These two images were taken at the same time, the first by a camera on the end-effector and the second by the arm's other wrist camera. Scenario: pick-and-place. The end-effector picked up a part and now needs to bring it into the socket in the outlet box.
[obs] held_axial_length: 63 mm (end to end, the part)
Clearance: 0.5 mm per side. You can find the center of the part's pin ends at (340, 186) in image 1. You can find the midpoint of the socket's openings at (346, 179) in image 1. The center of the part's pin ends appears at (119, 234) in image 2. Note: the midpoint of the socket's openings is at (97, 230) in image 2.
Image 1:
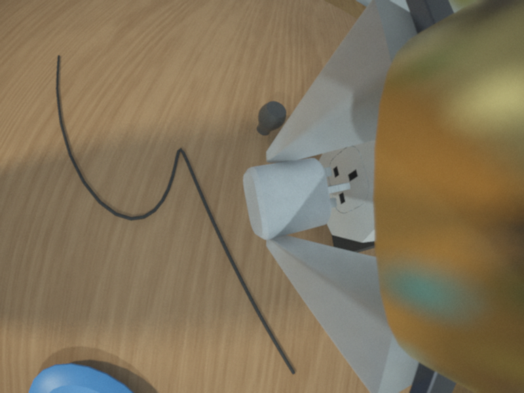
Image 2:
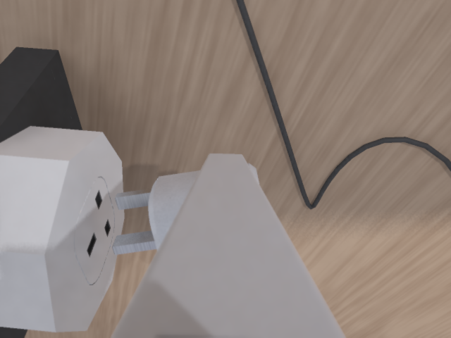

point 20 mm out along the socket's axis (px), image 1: (325, 177)
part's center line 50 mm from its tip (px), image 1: (272, 200)
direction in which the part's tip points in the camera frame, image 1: [0.94, -0.18, 0.28]
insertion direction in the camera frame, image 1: [0.93, 0.03, 0.37]
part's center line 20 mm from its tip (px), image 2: (164, 228)
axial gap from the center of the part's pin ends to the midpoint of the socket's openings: 13.6 mm
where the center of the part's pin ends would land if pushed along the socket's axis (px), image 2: (88, 231)
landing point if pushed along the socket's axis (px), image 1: (355, 187)

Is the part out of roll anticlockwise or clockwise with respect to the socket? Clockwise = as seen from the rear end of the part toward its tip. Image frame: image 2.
clockwise

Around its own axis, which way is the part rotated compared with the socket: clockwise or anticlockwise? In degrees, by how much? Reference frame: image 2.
clockwise, 20°

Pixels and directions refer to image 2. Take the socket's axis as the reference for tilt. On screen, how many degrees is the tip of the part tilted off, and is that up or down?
13°, down

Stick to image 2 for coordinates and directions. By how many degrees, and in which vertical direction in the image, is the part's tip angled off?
13° down

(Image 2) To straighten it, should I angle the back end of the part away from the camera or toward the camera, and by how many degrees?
Away from the camera, 3 degrees

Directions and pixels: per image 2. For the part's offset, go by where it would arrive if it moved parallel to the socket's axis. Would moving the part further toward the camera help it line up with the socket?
No

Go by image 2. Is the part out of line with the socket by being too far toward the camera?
Yes
